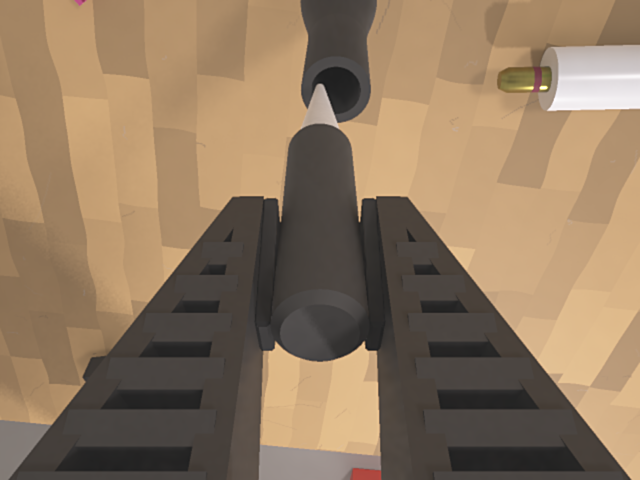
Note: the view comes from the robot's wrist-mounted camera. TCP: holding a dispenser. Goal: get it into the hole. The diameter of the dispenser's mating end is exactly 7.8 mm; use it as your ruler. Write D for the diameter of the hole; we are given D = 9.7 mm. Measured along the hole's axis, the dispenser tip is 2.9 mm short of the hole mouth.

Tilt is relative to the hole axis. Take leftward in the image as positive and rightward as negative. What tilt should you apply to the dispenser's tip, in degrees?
-1.9°
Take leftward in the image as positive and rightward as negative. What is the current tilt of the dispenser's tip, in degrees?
1.9°
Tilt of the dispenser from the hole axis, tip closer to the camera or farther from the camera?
farther
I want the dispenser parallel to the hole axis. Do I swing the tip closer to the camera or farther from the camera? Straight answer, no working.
closer
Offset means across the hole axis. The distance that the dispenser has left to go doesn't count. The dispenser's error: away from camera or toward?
Toward the camera.
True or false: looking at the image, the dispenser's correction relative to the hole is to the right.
True
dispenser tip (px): (319, 87)
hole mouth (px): (335, 90)
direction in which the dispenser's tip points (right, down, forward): [0.00, -0.58, 0.81]
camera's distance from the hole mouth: 11.6 cm
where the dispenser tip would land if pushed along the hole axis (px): (320, 82)
